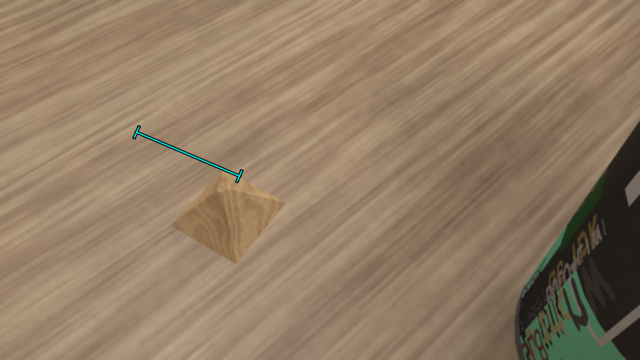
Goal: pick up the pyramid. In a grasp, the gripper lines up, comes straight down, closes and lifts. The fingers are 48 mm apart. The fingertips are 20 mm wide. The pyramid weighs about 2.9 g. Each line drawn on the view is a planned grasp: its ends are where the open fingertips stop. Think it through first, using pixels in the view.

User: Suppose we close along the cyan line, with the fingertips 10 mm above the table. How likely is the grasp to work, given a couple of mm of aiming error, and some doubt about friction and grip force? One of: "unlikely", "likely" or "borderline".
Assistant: Open fingertips: (136, 132) and (239, 176)
Way in: a finger hits the pyramid at (222, 188).
Answer: unlikely
